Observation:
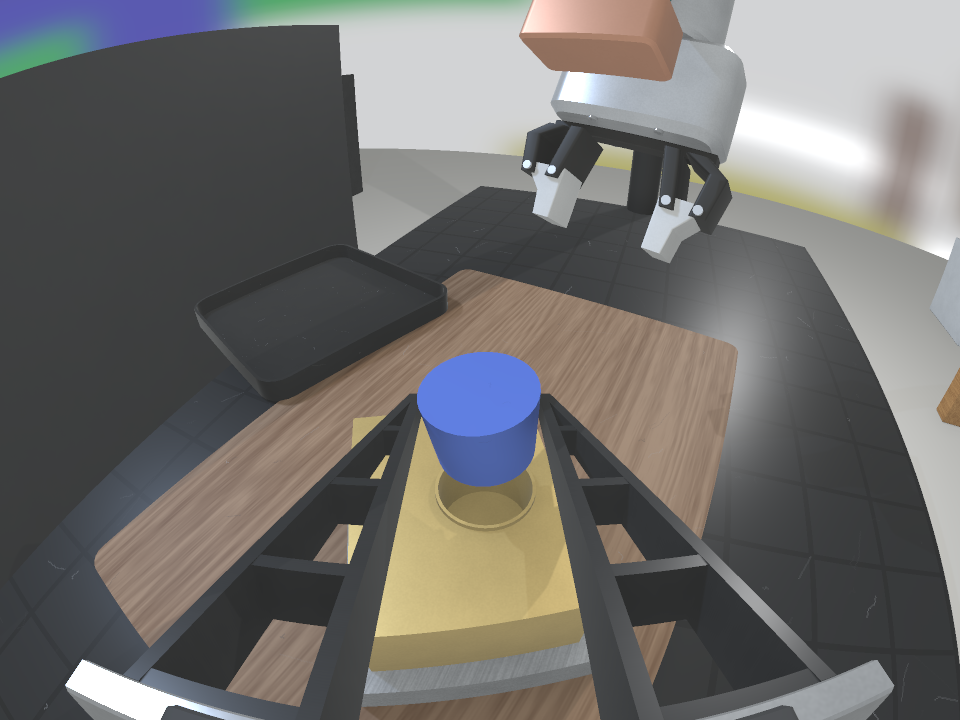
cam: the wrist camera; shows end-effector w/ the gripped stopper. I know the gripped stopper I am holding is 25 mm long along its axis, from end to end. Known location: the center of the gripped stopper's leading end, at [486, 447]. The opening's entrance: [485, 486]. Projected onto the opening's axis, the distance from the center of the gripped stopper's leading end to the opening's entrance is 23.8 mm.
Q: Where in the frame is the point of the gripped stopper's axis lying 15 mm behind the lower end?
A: [481, 414]
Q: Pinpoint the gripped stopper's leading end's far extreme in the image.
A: [486, 412]
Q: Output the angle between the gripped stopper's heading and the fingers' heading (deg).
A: 71
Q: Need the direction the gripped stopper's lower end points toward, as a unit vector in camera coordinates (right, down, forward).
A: [0.10, 0.78, 0.62]
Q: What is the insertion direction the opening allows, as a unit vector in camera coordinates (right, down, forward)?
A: [0.00, 0.81, 0.59]
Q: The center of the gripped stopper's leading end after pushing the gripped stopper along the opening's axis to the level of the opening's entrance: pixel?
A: [485, 492]
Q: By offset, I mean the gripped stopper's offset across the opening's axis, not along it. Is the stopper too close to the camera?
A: Yes.
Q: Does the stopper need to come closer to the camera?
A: No.
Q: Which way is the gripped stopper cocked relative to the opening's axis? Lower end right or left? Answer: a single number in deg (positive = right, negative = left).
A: 6
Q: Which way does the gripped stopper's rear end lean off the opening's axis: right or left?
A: left
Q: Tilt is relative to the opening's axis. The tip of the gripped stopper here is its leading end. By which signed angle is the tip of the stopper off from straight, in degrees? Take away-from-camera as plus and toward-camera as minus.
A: +3°
